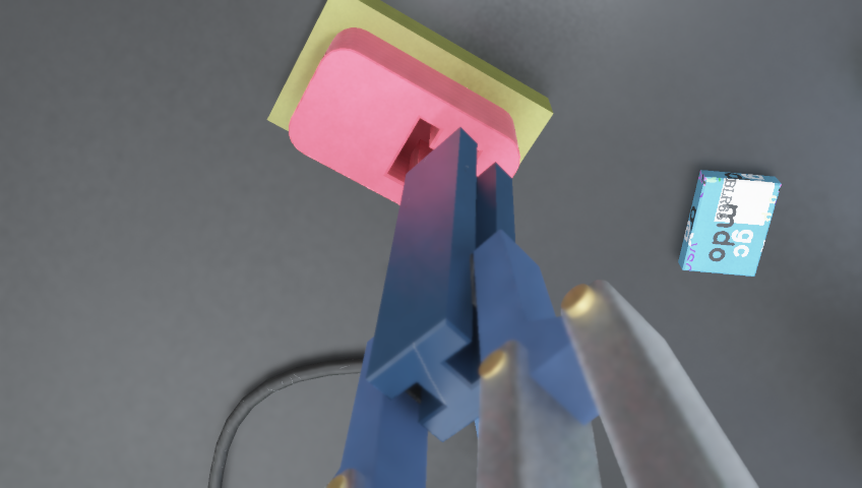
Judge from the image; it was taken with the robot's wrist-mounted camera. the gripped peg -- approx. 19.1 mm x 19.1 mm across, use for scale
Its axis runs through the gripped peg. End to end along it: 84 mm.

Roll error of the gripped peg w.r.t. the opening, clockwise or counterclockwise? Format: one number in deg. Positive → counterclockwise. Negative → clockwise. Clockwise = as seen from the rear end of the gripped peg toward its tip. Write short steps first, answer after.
Across its tip, its midline runs from (434, 151) to (482, 198)
Matched to the opening, that would run from (428, 158) to (489, 191)
So it's rolled about 16° clockwise
So: -16

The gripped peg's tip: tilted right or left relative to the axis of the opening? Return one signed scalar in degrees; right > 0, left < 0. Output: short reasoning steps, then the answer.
Tip at (458, 174)
50 mm back along its center line: (451, 279)
If it were straight, that would be at (459, 265)
The difference has a component of 7.8 px left
At about 4.91 px/mm, that's 7.8 / 4.91 = 1.6 mm
Its rear end leans asin(1.6 / 50) = 2° that way, so its tip points right
So: +2

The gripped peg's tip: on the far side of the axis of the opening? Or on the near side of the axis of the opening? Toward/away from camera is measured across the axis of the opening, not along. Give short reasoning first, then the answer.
Tip at (458, 174), opening at (432, 163)
Gap along the axis ≈ 27.5 mm
Pushed straight in, it lands at (458, 139)
Its miss has a component of 24.5 px to the near side
Scale that way ≈ 3.31 px/mm
Offset = 24.5 / 3.31 = 7.4 mm
So: near side

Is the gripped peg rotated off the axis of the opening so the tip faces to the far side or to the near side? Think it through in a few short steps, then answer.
Tip at (458, 174)
50 mm back along its center line: (451, 279)
If it were straight, that would be at (459, 265)
The difference has a component of 14.8 px to the far side
At about 4.34 px/mm, that's 14.8 / 4.34 = 3.4 mm
Its rear end leans asin(3.4 / 50) = 4° that way, so its tip points to the near side
So: near side
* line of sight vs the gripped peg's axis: 25 degrees
